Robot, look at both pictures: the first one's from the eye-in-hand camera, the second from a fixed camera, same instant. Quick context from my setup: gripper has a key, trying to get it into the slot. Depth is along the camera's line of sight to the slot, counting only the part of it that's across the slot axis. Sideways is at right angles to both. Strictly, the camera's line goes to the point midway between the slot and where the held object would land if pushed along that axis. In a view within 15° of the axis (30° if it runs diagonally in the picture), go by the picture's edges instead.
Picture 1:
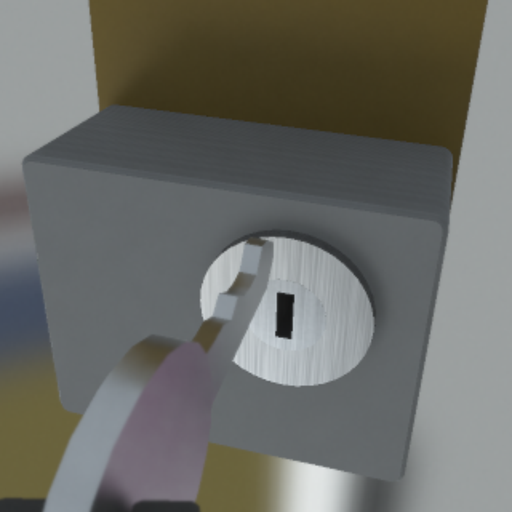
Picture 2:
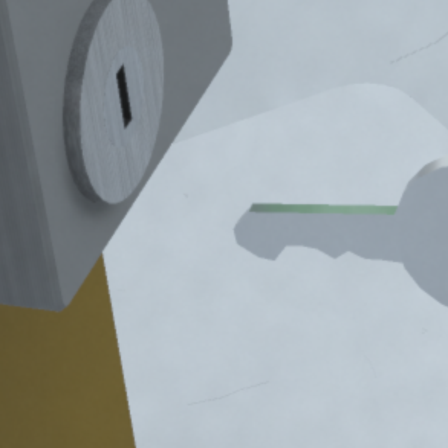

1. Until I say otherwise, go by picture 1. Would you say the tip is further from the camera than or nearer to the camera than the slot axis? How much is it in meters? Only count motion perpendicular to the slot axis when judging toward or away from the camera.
0.0209 m nearer

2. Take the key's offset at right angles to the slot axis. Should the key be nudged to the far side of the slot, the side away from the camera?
Yes

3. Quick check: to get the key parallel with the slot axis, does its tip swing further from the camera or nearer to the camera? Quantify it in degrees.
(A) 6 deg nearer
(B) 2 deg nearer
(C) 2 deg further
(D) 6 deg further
D
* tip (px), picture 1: (265, 248)
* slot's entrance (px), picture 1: (284, 315)
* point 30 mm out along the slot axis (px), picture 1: (230, 442)
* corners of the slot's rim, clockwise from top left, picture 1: (277, 291), (294, 294), (291, 339), (275, 336)
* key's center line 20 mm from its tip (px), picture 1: (214, 347)
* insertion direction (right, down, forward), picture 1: [0.22, -0.45, 0.87]
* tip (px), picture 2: (237, 232)
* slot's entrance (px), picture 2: (123, 96)
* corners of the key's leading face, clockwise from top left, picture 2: (238, 220), (241, 234), (236, 243), (233, 229)
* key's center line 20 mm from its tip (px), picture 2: (364, 234)
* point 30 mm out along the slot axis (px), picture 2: (321, 118)
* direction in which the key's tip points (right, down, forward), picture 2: [-0.97, -0.02, 0.24]
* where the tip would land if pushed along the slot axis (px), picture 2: (142, 220)
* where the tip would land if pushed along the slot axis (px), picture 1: (291, 203)
